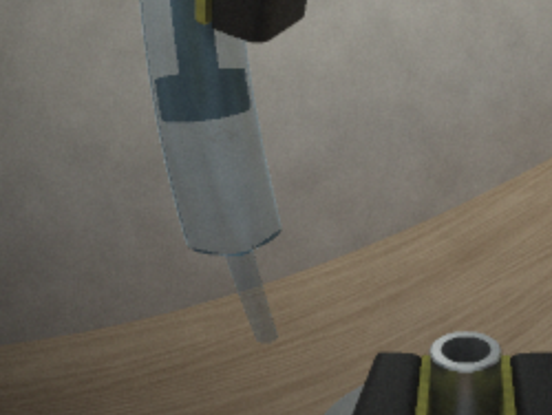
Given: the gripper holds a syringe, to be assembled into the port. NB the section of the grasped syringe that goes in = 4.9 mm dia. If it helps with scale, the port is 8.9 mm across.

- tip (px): x=266, y=337
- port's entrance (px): x=465, y=349
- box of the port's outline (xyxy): [440, 336, 490, 363]
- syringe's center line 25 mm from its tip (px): x=227, y=209
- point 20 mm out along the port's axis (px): x=465, y=257
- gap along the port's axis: 4 mm
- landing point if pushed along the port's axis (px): x=270, y=356
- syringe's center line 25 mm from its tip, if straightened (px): x=249, y=208

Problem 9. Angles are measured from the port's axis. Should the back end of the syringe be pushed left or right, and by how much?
Right, 8.6°

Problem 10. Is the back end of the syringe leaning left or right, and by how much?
Left, 8.6°

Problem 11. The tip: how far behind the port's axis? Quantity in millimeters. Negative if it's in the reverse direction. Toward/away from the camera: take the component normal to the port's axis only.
0
